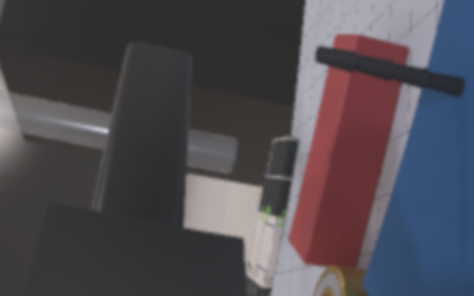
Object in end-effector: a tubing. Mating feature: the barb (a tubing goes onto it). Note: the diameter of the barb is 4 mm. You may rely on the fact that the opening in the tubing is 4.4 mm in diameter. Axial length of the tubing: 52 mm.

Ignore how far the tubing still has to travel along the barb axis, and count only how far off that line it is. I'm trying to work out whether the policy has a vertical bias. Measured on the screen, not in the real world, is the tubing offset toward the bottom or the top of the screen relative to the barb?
Bottom
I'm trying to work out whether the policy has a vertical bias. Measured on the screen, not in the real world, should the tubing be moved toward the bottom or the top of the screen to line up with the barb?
Top
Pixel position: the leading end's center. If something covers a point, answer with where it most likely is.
[233, 155]
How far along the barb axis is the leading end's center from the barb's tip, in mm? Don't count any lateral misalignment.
9.5 mm
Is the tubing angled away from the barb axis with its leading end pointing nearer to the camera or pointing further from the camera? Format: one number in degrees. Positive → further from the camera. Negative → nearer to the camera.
0
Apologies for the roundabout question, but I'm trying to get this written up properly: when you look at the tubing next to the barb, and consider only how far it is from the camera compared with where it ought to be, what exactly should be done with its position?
Move it closer to the camera
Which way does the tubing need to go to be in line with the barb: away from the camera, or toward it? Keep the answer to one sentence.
It needs to go toward the camera.
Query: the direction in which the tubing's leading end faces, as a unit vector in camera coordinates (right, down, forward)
[0.97, 0.20, 0.13]
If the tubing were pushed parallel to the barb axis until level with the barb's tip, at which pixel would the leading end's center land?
[280, 164]
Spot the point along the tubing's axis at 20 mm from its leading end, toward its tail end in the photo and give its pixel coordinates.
[131, 135]
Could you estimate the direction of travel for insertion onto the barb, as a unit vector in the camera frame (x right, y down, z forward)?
[0.97, 0.20, 0.13]
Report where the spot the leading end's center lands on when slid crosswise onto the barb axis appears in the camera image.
[266, 42]
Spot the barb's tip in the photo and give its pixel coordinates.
[317, 54]
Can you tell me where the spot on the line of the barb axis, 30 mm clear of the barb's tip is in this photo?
[153, 18]
